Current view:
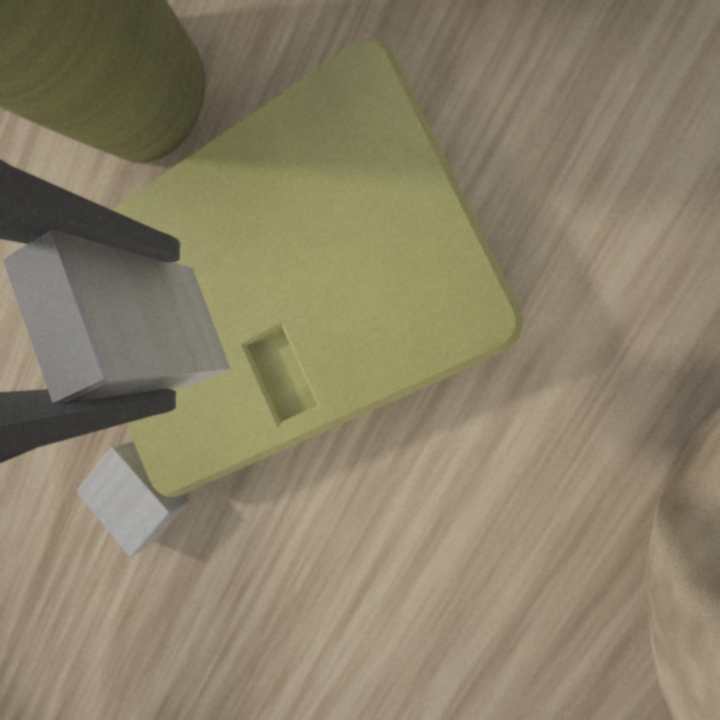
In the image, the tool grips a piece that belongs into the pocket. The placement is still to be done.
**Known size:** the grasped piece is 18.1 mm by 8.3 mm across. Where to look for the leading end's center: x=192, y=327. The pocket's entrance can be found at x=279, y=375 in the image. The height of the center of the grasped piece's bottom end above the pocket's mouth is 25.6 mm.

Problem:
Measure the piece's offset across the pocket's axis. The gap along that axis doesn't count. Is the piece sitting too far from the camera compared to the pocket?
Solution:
Yes

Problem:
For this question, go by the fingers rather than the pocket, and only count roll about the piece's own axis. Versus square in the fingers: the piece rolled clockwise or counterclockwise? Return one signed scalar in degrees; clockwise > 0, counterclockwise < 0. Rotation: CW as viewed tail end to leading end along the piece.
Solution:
-25.1

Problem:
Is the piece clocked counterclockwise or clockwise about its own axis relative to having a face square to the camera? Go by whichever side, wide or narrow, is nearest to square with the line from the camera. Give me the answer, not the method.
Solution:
counterclockwise

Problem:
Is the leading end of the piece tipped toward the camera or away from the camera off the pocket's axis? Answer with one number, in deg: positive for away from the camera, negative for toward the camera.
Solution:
0.0

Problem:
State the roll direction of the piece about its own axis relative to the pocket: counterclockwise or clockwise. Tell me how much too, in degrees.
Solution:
3.2° clockwise

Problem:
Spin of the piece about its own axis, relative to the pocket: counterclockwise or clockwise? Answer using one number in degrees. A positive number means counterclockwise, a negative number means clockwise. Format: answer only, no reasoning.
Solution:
-3.2
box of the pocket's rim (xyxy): [244, 326, 316, 422]
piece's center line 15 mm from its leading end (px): x=120, y=322
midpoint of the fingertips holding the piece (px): x=162, y=325
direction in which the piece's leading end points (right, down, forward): [0.24, -0.04, 0.97]
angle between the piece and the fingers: 10.4°
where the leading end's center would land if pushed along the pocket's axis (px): x=263, y=332
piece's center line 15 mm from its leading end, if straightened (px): x=120, y=322
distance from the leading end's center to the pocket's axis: 10.6 mm
